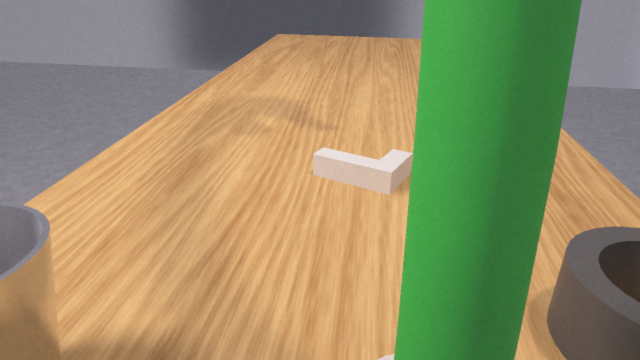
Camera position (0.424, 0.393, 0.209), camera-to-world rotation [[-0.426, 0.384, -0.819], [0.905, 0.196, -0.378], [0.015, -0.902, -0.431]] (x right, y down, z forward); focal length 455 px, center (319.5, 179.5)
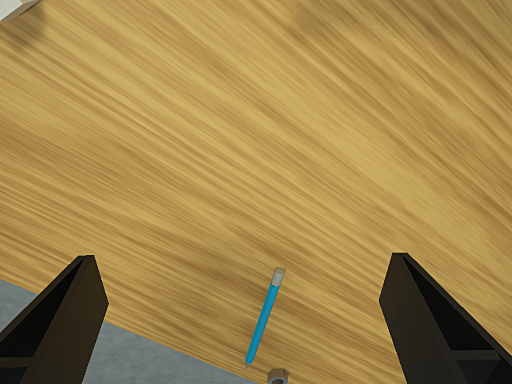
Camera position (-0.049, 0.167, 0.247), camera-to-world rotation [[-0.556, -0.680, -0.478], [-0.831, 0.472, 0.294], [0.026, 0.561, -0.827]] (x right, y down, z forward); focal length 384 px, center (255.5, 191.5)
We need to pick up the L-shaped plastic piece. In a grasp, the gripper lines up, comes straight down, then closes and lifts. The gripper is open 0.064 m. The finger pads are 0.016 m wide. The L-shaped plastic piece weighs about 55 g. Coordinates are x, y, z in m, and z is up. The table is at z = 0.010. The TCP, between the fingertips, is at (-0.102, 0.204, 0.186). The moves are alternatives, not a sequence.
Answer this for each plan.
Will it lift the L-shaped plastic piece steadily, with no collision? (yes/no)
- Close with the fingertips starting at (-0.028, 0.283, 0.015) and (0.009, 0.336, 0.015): no
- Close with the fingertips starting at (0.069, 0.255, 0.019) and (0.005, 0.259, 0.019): yes
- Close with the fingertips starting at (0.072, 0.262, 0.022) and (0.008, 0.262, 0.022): yes
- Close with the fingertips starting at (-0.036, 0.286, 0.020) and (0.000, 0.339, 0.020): no
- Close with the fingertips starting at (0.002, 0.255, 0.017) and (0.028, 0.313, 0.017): yes
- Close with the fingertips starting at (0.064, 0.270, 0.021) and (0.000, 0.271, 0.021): no
